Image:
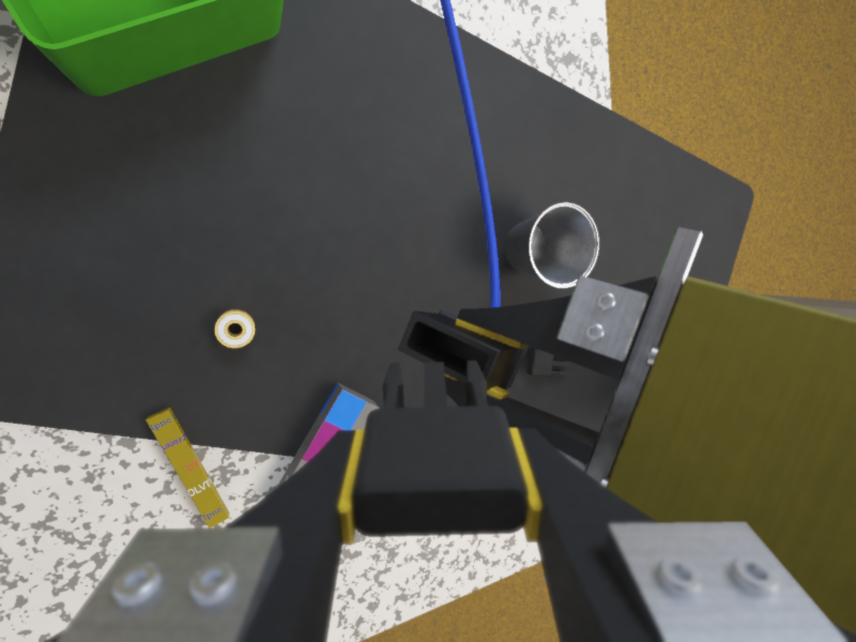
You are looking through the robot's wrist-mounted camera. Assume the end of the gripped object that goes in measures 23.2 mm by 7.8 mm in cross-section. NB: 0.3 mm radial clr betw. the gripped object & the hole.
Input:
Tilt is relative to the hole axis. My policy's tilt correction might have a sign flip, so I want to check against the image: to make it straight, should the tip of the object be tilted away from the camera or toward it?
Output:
The tip should be tilted toward the camera.
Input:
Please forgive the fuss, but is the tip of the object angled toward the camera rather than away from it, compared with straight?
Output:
No
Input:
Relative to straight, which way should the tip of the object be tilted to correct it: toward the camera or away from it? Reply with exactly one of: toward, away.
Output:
toward
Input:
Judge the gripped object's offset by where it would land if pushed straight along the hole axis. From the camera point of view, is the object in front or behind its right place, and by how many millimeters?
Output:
In front, 2.0 mm
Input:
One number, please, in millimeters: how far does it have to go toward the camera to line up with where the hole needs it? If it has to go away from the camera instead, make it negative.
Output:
-2.0 mm
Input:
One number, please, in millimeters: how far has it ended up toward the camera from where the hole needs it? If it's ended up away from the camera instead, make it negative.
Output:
+2.0 mm
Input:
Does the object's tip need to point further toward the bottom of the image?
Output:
Yes
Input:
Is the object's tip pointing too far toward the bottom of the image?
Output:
No
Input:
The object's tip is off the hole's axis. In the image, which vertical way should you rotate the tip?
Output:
Down
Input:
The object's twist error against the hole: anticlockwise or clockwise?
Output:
The twist error is anticlockwise.
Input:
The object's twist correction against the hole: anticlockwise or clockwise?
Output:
The twist correction is clockwise.
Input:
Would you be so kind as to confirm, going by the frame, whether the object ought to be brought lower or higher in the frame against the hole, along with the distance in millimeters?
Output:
Higher, 6.0 mm
